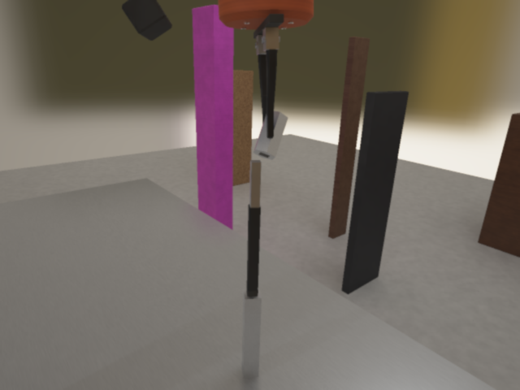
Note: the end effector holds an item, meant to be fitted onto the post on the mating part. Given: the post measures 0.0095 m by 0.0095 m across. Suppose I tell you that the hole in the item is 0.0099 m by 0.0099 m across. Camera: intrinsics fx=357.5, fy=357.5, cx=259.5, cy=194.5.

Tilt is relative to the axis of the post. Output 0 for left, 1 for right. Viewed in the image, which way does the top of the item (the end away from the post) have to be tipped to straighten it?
0
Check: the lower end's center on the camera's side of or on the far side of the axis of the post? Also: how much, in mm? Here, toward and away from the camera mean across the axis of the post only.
Hard to tell from this view: somewhere between 6 mm to the camera's side and 10 mm to the far side. I'd look again from closer, or from another side.
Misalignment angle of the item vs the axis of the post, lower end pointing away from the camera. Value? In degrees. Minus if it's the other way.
-30
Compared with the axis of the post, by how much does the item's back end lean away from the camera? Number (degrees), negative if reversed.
30
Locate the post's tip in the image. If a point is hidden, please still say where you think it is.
(255, 161)
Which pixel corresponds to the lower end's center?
(264, 155)
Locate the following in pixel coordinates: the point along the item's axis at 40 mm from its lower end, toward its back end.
(276, 116)
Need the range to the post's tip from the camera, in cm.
34.1 cm
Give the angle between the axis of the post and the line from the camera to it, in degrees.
75°
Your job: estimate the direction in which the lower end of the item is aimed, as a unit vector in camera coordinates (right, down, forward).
[-0.31, 0.94, -0.17]
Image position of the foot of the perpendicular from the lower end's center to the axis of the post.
(255, 155)
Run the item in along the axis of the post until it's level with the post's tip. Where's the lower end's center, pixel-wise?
(263, 161)
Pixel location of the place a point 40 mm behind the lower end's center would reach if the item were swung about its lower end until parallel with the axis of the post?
(265, 111)
